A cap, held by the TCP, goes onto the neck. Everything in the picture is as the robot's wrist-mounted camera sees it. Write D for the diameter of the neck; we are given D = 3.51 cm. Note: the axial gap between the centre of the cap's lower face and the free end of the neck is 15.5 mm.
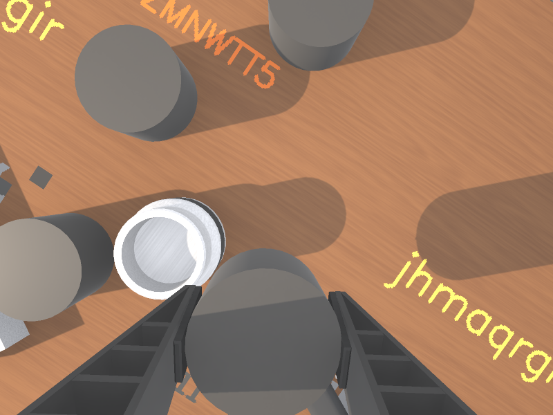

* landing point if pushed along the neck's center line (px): (264, 293)
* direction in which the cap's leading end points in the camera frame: [-0.04, -0.05, 1.00]
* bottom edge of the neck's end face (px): (160, 298)

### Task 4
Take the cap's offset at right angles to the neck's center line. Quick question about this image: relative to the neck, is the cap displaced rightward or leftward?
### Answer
It's displaced rightward.

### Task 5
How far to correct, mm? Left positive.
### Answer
40.0 mm
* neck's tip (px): (159, 254)
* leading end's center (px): (263, 307)
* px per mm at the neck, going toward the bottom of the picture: 2.6
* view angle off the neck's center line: 20°
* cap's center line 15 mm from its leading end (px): (263, 324)

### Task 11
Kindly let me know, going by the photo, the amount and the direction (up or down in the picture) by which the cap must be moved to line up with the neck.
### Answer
Up, 15.2 mm

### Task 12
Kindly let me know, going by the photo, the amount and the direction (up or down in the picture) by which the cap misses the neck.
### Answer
Down, 15.2 mm
